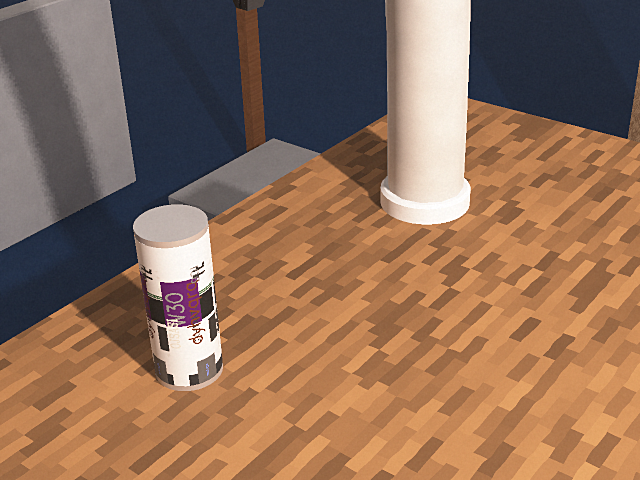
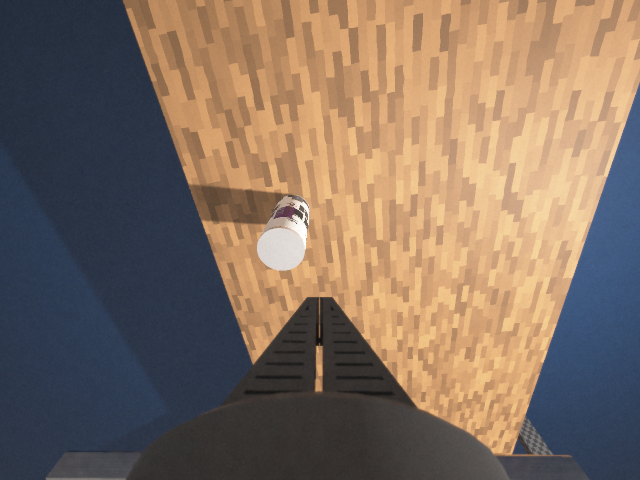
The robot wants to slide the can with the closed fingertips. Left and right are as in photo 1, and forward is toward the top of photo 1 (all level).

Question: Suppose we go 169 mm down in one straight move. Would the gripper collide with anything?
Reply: No
